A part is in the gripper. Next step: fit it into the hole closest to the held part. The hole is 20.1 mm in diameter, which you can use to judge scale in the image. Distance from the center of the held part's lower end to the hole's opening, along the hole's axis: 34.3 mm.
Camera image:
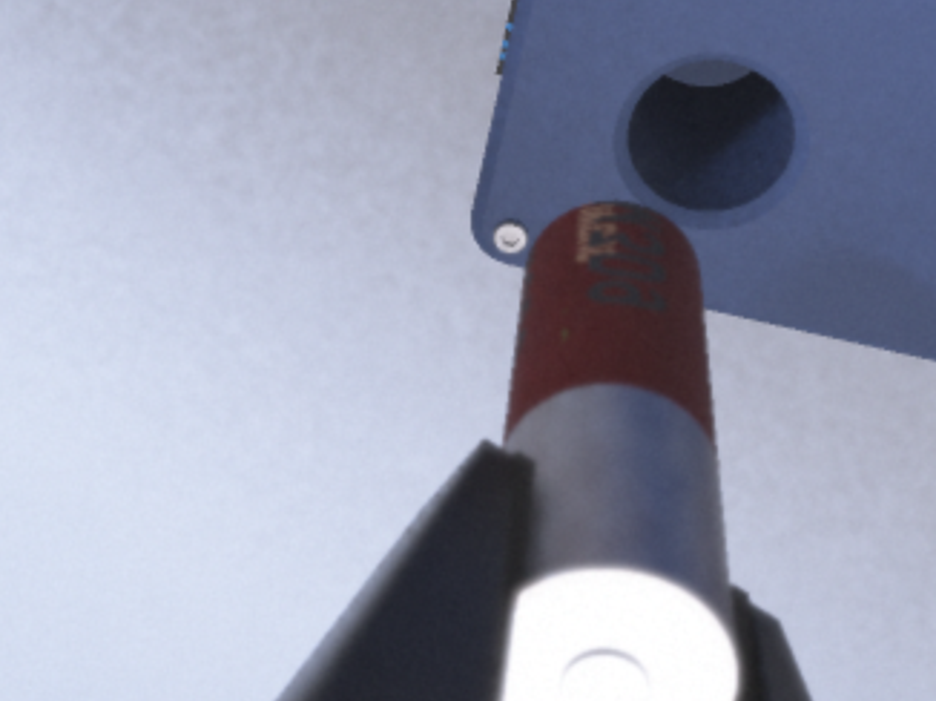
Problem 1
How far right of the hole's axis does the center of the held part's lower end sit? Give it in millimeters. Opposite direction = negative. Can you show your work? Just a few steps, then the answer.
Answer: Tip at x=611, y=281, hole at x=710, y=144
Gap along the axis ≈ 34.3 mm
Pushed straight in, it lands at x=622, y=137
Its miss has a component of 88.4 px left
Scale that way ≈ 8.37 px/mm
Offset = 88.4 / 8.37 = 10.6 mm
So: -10.6
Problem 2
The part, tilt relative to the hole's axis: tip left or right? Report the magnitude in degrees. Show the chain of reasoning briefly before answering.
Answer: Tip at x=611, y=281
50 mm back along its center line: x=607, y=556
If it were straight, that would be at x=588, y=602
The difference has a component of 19.0 px right
At about 12.89 px/mm, that's 19.0 / 12.89 = 1.5 mm
Its back end leans asin(1.5 / 50) = 2° that way, so its tip points left
So: left, 2°
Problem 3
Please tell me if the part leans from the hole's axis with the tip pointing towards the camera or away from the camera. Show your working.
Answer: Tip at x=611, y=281
50 mm back along its center line: x=607, y=556
If it were straight, that would be at x=588, y=602
The difference has a component of 45.0 px towards the camera
At about 9.9 px/mm, that's 45.0 / 9.9 = 4.5 mm
Its back end leans asin(4.5 / 50) = 5° that way, so its tip points away from the camera
So: away
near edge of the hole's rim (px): x=713, y=65
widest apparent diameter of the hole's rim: 169 px
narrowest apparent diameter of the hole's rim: 151 px
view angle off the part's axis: 25°
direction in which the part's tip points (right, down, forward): [0.07, -0.46, 0.89]
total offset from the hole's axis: 10.6 mm
